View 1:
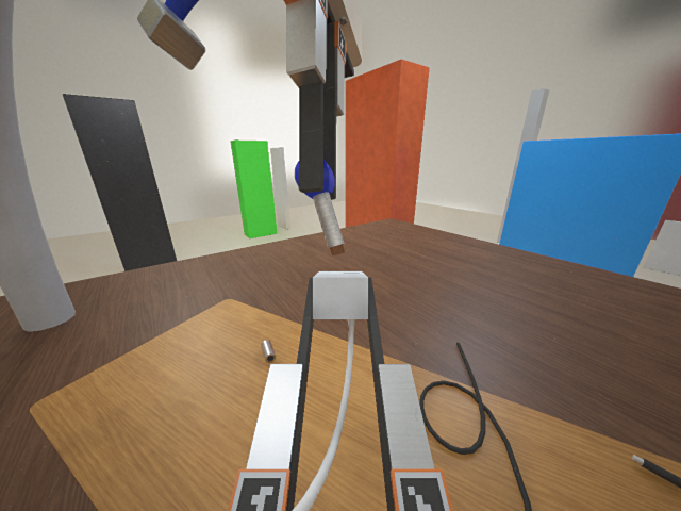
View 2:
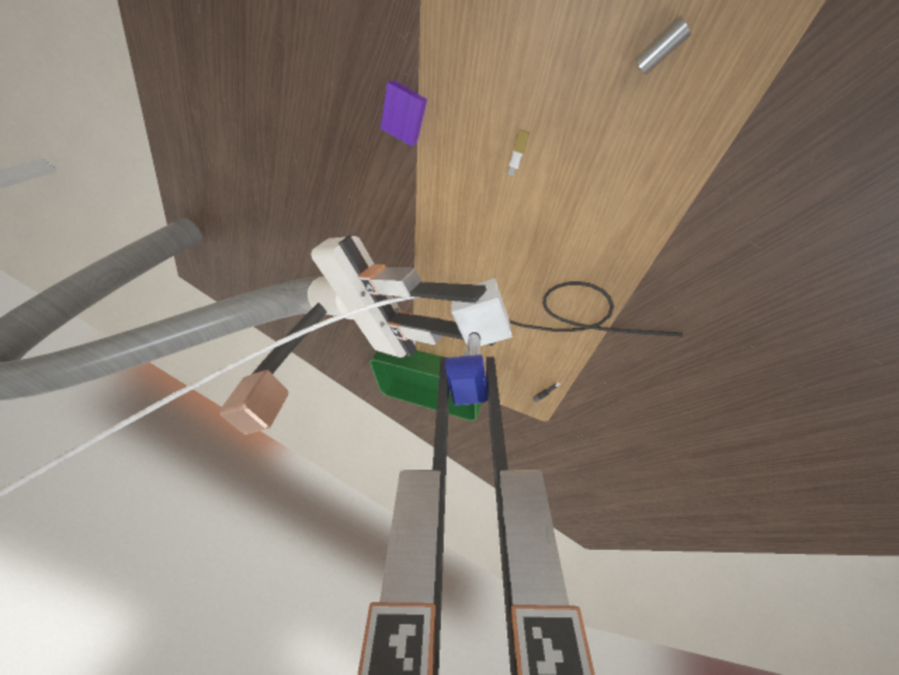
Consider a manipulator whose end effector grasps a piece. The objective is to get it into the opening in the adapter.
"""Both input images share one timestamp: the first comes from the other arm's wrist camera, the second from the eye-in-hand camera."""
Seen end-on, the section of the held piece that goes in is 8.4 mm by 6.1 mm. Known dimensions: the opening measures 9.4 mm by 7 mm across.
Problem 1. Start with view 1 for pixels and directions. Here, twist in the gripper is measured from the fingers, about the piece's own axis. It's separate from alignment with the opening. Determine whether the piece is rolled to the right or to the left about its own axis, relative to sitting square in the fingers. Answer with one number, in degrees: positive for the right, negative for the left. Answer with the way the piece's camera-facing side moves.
7
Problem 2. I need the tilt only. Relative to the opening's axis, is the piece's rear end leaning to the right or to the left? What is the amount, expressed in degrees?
17° left
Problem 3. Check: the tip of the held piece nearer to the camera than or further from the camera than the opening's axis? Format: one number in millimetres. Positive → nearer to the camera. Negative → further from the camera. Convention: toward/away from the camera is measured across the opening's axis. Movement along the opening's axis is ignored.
-2.3
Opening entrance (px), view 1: (351, 273)
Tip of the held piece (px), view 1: (338, 254)
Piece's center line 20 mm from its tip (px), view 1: (329, 223)
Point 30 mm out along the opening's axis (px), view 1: (351, 224)
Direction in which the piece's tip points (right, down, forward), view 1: [0.29, 0.96, 0.01]
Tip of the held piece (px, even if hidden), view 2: (475, 338)
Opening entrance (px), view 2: (474, 337)
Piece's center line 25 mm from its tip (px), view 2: (471, 356)
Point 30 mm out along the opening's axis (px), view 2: (476, 369)
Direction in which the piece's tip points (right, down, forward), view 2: [0.14, -0.38, 0.91]
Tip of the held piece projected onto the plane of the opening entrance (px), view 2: (474, 327)
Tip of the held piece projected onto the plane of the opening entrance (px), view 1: (338, 273)
